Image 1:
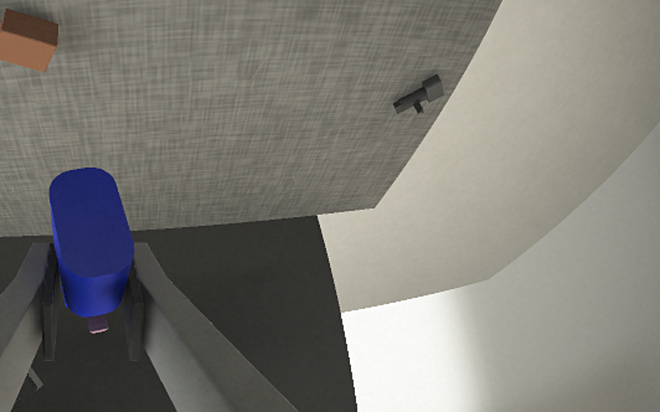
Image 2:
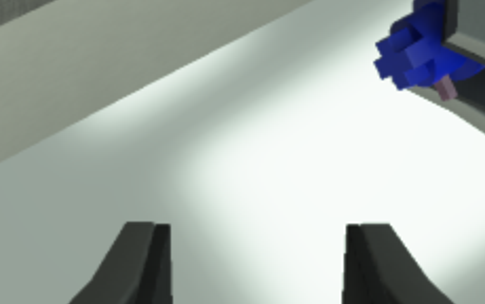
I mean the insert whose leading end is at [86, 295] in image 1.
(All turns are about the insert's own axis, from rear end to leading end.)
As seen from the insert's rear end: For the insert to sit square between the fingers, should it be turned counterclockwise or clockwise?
clockwise
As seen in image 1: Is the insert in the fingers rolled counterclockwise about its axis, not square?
yes
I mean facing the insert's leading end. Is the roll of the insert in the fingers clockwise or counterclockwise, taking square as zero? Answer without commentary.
clockwise
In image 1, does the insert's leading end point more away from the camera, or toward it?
away
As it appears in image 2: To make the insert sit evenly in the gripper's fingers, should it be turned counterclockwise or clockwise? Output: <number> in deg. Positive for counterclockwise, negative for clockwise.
12
